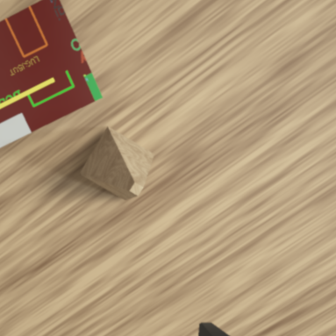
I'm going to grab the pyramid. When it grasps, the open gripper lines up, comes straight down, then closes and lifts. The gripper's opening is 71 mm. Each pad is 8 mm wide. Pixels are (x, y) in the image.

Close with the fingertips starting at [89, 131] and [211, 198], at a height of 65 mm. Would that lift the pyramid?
No
